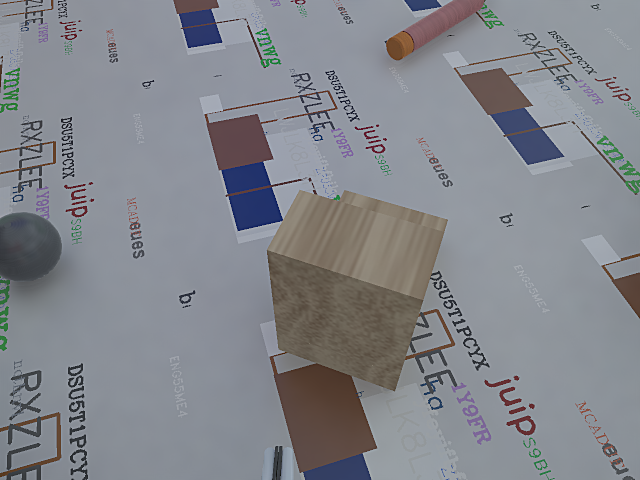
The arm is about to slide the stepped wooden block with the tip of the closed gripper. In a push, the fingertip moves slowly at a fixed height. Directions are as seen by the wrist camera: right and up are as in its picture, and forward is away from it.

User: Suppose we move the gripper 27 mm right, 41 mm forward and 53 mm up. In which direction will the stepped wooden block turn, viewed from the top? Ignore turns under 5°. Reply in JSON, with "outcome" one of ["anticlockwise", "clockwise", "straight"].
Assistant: {"outcome": "straight"}
